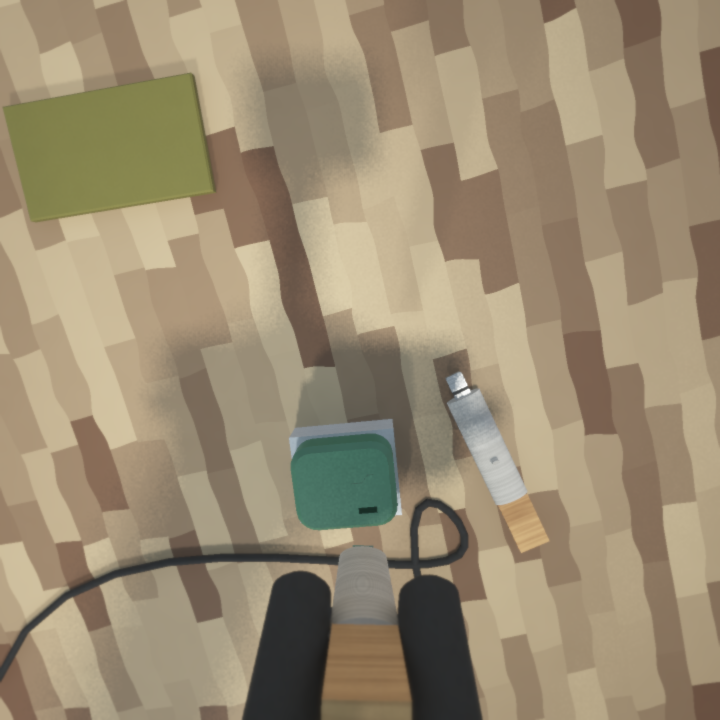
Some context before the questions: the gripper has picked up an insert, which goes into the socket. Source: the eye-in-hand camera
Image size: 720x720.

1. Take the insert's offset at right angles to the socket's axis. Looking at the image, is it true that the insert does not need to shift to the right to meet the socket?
No

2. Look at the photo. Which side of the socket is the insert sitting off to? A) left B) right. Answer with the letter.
A

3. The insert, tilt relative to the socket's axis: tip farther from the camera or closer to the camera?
Farther

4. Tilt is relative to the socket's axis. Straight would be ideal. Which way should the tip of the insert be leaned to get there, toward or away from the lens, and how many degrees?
Toward the lens, 16°

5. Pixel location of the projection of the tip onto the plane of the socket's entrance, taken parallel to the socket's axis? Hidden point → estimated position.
[364, 511]

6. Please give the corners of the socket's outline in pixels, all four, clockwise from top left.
[358, 508], [377, 506], [377, 512], [359, 514]

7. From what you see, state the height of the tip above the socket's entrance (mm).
21.7

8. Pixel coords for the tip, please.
[362, 548]

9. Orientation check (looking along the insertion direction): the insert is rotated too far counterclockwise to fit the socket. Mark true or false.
False

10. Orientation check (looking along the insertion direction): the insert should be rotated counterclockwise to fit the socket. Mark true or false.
True

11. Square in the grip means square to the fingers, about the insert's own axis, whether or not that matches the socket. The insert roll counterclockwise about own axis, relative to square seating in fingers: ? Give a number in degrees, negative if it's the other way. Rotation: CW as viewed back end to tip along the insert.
0

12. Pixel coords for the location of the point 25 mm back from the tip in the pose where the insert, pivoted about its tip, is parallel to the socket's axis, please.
[359, 608]

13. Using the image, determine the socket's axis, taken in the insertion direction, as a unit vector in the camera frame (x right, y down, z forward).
[0.04, -0.15, 0.99]

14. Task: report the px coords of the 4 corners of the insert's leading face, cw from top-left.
[353, 545], [372, 545], [372, 551], [353, 550]

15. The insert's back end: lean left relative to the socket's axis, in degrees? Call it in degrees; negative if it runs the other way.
-1

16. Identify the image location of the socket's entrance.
[368, 510]
